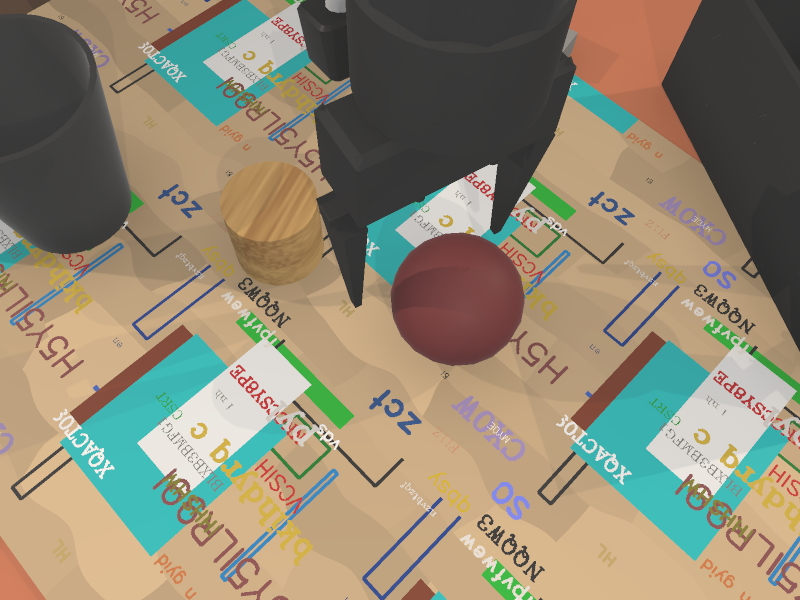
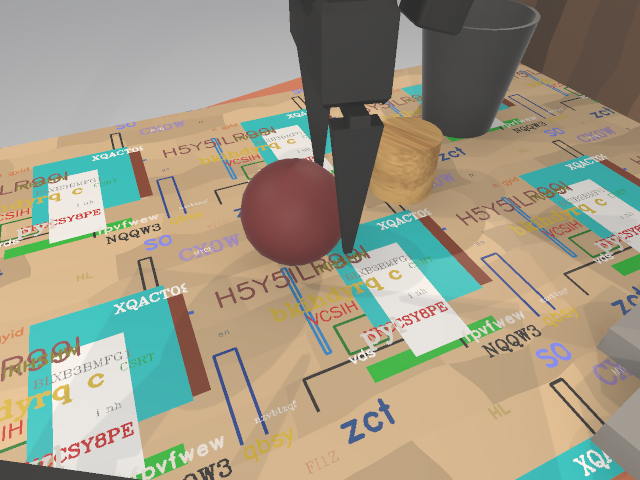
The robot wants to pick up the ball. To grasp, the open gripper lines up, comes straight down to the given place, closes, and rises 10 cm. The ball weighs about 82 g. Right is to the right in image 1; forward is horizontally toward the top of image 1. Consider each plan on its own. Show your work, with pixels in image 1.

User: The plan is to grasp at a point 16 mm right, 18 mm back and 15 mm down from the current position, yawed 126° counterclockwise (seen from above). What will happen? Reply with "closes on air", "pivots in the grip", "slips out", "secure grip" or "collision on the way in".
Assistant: Open fingertips: (387, 285) and (532, 339)
Their height above the table: 15 mm
Way in: clear.
The fingers overlap it by 49 mm from their tips.
Width at the pads: 64 mm
Once gripped, the pads press on it head-on.
Weight: about 82 g
Center of mass: (457, 299), 2 mm horizontally from the middle of where it's gripped
The pads can hold that.
Answer: secure grip

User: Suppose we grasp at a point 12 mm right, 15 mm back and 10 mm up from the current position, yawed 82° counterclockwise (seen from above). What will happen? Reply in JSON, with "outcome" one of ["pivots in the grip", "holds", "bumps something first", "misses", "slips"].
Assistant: Open fingertips: (421, 219) and (492, 353)
Their height above the table: 40 mm
Way in: clear.
The fingers overlap it by 24 mm from their tips.
Width at the pads: 60 mm
Once gripped, the pads press on it about 10° from head-on.
Weight: about 82 g
Center of mass: (457, 299), 0 mm horizontally from the middle of where it's gripped
The pads can hold that.
Answer: {"outcome": "holds"}

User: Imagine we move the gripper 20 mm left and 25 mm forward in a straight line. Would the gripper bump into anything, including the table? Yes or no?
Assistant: Path of the gripper's tip: (427, 266) to (388, 222)
Height above the table: 30 mm to 30 mm
Nothing is in the way.
Answer: No

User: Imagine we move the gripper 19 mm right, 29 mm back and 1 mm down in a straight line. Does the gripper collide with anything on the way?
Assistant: Path of the gripper's tip: (427, 266) to (467, 320)
Height above the table: 30 mm to 29 mm
Nothing is in the way.
Answer: No

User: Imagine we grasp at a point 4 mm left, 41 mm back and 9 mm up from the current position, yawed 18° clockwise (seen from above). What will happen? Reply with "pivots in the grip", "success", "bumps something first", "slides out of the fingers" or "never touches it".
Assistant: Open fingertips: (337, 351) and (501, 315)
Their height above the table: 40 mm
Way in: a finger hits the ball at (505, 297).
Answer: bumps something first

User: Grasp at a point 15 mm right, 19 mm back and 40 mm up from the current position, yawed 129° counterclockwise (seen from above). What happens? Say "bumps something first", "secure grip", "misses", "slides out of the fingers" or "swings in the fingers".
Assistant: Open fingertips: (384, 232) and (556, 285)
Their height above the table: 71 mm
Way in: clear.
Between the pads: nothing. They close 7 mm short of it.
Answer: misses
